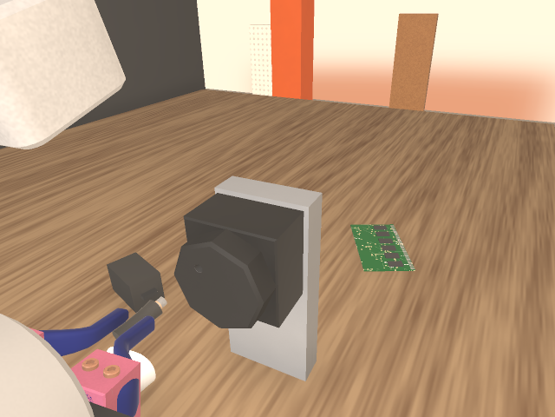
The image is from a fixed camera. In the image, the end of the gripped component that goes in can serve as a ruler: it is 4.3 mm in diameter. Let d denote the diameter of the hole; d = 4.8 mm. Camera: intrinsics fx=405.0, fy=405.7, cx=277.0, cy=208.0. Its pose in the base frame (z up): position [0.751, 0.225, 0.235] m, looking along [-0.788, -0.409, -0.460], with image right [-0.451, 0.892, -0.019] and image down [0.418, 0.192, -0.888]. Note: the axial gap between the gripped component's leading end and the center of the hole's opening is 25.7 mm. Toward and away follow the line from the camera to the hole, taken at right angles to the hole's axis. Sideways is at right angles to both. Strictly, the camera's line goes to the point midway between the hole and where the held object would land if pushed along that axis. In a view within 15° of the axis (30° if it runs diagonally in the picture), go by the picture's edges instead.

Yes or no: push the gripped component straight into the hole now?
No. Swing the gripped component's rear end 12.5° towards the camera, pivoting on its leading end. Move the gripped component 1.0 mm towards the camera. Then slide it straight in.

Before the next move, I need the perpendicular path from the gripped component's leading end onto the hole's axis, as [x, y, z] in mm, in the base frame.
[0.0, 0.5, 1.0]

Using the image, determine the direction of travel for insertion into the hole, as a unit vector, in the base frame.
[-1.00, 0.00, 0.00]

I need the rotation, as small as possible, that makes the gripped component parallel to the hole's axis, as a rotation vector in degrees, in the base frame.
[0, -9, 9]

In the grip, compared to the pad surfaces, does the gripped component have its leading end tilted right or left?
Right

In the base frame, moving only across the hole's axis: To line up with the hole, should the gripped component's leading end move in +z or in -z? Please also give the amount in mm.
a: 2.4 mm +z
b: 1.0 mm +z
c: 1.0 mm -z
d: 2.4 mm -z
b

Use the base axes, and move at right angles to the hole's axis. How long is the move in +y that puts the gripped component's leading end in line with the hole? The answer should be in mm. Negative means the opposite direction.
0.5

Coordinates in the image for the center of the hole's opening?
[198, 268]

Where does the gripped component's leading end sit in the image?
[163, 300]

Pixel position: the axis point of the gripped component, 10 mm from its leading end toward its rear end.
[146, 315]

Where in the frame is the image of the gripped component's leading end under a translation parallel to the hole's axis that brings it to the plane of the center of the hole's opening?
[198, 269]

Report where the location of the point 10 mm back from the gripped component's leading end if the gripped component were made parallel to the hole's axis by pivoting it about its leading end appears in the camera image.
[148, 314]
